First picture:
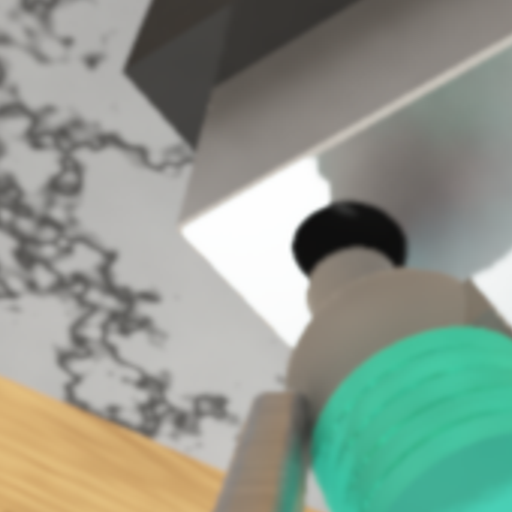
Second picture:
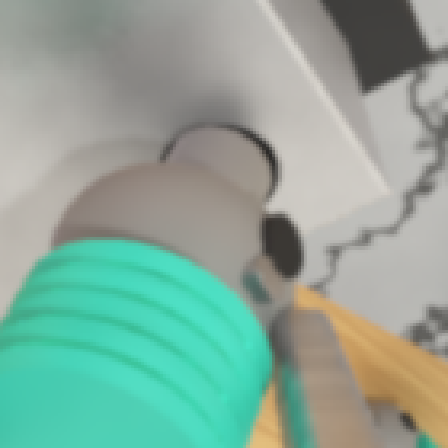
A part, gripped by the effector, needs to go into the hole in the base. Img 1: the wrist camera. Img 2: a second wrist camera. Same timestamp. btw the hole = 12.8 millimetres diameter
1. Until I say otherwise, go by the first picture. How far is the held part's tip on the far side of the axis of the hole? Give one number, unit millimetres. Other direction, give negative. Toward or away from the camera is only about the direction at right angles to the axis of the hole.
3.4

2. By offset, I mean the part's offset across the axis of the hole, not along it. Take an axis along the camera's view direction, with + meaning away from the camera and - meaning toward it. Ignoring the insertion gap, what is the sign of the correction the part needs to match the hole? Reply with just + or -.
-

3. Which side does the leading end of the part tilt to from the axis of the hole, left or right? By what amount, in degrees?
Left, 20°

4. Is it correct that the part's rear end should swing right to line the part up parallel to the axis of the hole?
No

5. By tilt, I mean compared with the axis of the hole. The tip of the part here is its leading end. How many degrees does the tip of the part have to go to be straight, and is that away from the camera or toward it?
6°, toward the camera
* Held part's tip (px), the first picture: (349, 288)
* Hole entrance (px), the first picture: (349, 249)
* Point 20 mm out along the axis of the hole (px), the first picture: (340, 364)
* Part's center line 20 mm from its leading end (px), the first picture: (407, 390)
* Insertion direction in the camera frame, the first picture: [-0.02, -0.59, 0.80]
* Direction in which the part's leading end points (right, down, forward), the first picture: [-0.37, -0.51, 0.78]
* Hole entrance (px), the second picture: (217, 175)
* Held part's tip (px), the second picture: (221, 166)
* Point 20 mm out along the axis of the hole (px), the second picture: (233, 298)
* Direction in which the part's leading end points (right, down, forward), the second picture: [0.33, -0.61, 0.72]
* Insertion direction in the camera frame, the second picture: [-0.02, -0.59, 0.80]
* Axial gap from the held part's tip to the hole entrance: 2.9 mm
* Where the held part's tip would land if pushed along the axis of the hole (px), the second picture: (219, 150)
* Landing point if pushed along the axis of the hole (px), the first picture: (350, 272)

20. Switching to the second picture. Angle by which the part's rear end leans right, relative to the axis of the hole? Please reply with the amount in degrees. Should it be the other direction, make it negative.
-21
